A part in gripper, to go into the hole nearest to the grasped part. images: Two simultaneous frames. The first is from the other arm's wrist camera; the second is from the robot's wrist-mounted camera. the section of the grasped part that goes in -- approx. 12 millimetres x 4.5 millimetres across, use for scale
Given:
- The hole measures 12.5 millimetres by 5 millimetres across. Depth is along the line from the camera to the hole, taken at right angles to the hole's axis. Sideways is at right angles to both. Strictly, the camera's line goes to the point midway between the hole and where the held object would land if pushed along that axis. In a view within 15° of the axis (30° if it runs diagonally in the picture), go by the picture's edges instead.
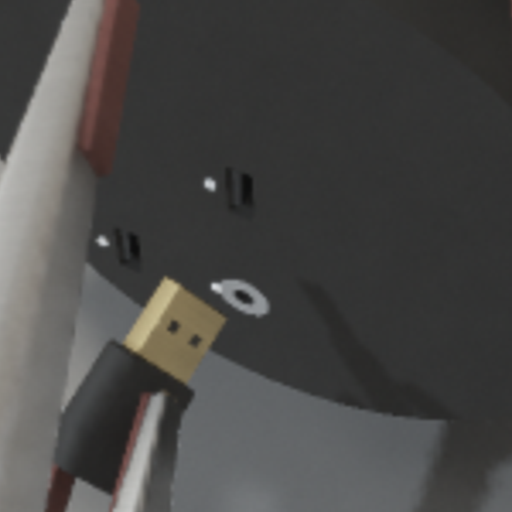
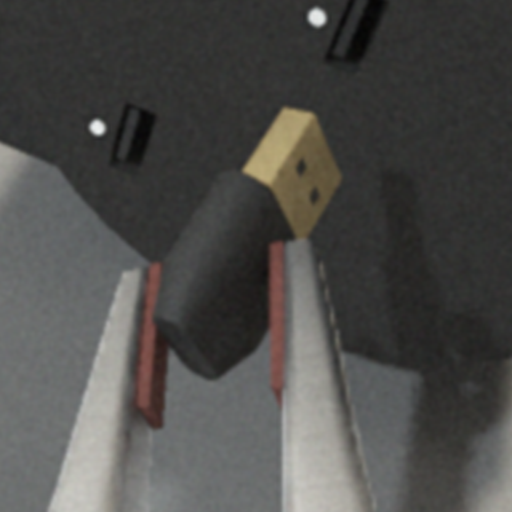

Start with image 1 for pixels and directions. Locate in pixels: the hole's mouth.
x=239, y=194
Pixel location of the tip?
x=197, y=296
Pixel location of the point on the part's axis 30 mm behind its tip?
x=86, y=473
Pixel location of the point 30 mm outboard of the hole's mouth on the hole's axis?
x=148, y=349
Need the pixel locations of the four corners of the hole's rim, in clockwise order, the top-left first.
x=224, y=165, x=252, y=176, x=254, y=221, x=227, y=211
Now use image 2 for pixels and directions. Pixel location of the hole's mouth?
x=355, y=32
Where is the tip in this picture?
x=314, y=143
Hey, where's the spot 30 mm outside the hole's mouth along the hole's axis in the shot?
x=307, y=169
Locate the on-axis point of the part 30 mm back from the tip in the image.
x=188, y=344
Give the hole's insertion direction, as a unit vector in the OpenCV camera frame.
[0.23, -0.60, 0.77]
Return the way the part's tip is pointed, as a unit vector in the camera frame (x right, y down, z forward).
[0.48, -0.75, 0.46]
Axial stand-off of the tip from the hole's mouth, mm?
15.6 mm
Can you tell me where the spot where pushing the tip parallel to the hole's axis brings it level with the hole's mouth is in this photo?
x=337, y=75
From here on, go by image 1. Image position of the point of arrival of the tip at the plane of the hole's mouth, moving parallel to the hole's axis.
x=241, y=219
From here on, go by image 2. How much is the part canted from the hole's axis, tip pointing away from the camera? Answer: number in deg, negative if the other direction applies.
-22.3
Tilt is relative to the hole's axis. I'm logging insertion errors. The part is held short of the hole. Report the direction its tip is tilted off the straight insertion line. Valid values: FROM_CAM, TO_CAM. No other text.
TO_CAM
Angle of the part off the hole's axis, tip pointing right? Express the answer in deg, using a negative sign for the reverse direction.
10.8
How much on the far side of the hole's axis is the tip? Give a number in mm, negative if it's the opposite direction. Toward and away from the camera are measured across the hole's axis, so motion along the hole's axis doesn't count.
7.2
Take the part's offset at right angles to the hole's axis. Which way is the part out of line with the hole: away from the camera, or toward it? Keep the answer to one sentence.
It is out of line away from the camera.
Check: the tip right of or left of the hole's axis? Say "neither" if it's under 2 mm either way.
neither
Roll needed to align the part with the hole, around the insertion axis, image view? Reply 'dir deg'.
cw 31.6
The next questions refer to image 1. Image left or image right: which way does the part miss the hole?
Image right
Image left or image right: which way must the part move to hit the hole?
Image left
